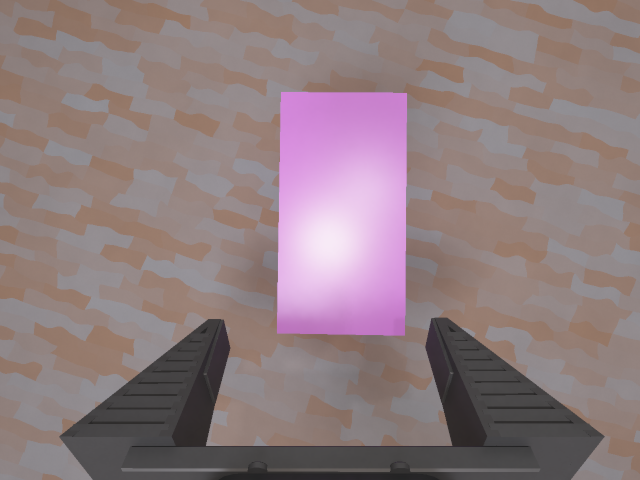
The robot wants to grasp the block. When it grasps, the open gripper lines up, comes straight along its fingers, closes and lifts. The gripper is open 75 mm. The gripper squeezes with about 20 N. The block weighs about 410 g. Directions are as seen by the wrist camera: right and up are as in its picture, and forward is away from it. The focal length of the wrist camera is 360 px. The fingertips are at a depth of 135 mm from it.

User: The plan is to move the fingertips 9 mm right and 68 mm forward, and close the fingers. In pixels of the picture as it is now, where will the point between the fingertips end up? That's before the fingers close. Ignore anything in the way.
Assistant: (341, 302)

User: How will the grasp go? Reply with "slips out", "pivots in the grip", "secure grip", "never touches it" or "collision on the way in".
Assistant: secure grip

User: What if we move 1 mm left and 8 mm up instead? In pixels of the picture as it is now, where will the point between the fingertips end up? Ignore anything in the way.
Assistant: (324, 312)

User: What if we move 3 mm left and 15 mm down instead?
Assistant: (318, 372)

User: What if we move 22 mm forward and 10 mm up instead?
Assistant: (326, 298)

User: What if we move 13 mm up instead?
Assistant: (327, 298)

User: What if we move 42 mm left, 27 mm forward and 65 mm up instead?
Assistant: (233, 172)

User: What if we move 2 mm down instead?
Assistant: (327, 339)

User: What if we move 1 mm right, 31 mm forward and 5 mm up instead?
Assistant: (328, 305)
